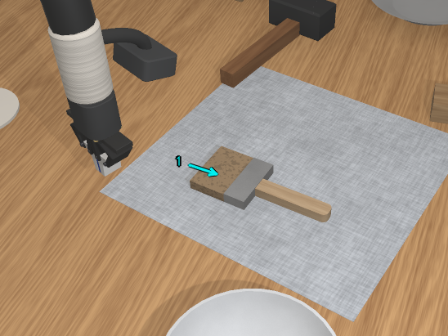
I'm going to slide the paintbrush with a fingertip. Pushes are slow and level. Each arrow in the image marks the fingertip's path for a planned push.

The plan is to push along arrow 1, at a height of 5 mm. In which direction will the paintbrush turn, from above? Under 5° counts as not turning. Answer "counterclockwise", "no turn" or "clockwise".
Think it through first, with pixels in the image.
The push goes from (189, 165) to (216, 173).
In the image, it goes mostly right.
The center of mass is at (250, 183).
The push's line passes through the center of mass.
Pushing right, through the center of mass, slides it with almost no turn.
Answer: no turn
